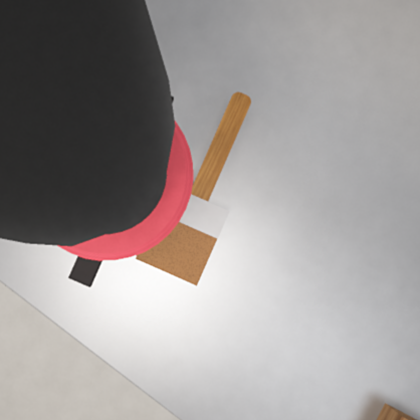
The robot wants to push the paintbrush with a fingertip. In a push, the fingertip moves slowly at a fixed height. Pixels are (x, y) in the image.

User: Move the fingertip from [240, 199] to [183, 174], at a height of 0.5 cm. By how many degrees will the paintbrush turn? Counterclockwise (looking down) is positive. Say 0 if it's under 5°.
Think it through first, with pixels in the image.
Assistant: In the image, it goes mostly left.
The center of mass is at [195, 204].
The push's line passes above the center of mass.
Pushing left, above the center of mass, turns it counterclockwise.
Answer: 27
